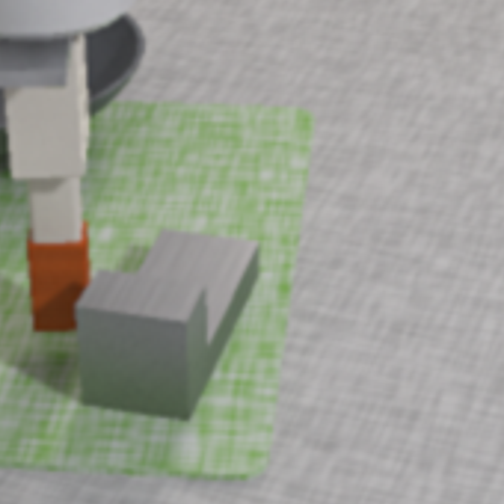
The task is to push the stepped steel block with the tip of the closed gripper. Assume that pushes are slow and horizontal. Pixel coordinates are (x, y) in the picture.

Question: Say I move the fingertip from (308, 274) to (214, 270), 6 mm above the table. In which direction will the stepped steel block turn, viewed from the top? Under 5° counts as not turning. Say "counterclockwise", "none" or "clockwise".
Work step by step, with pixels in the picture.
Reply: In the picture, it goes mostly left.
The center of mass is at (165, 321). Projected to the push's height, it's at (166, 338).
The push's line passes above the center of mass.
Pushing left, above the center of mass, turns it counterclockwise.
Answer: counterclockwise
